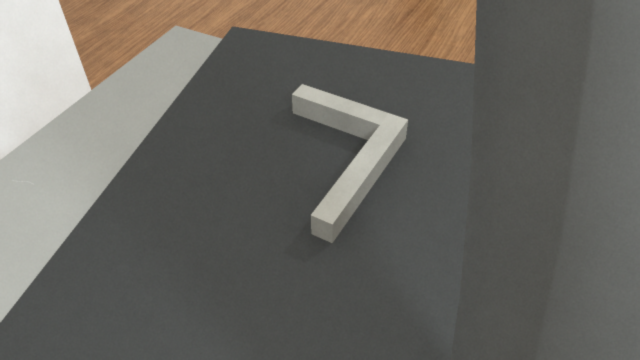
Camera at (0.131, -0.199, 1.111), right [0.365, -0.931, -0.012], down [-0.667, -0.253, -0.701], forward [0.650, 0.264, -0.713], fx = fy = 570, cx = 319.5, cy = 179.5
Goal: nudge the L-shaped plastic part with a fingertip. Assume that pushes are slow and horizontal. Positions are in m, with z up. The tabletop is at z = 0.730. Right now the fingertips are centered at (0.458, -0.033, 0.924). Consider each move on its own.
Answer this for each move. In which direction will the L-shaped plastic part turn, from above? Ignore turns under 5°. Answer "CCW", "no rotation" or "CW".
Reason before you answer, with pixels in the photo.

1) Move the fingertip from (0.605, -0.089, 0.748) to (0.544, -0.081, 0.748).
Center of mass: (352, 147)
Path: (392, 95) to (366, 128)
Looking along the push, its line passes 0.001 m left of the center of mass.
That leaves almost no lever to turn it.
Answer: no rotation

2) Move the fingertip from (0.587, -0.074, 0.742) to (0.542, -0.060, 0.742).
Center of mass: (352, 147)
Path: (372, 106) to (345, 129)
Looking along the push, its line passes 0.022 m right of the center of mass.
Pushing on the right turns it counterclockwise.
Answer: CCW

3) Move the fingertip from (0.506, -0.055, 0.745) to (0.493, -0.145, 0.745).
Center of mass: (352, 147)
Path: (327, 148) to (416, 182)
Looking along the push, its line passes 0.016 m right of the center of mass.
Pushing on the right turns it counterclockwise.
Answer: CCW
